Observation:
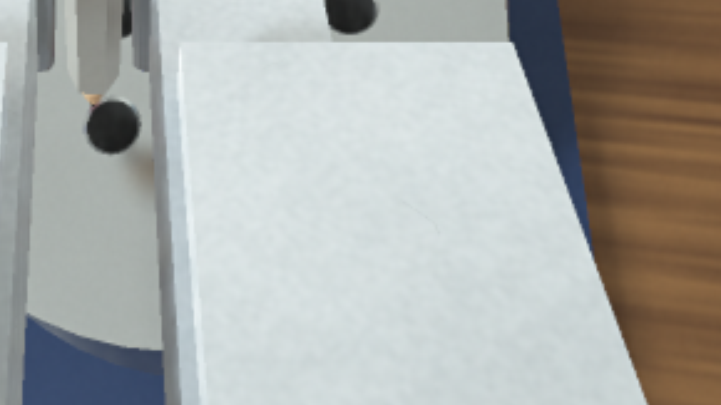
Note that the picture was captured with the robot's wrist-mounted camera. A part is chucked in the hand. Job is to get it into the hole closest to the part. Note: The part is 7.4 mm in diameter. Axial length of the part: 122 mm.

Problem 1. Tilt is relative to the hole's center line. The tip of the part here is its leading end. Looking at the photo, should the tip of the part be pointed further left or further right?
It should be pointed further right.

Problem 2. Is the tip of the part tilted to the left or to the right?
The tip is tilted to the left.
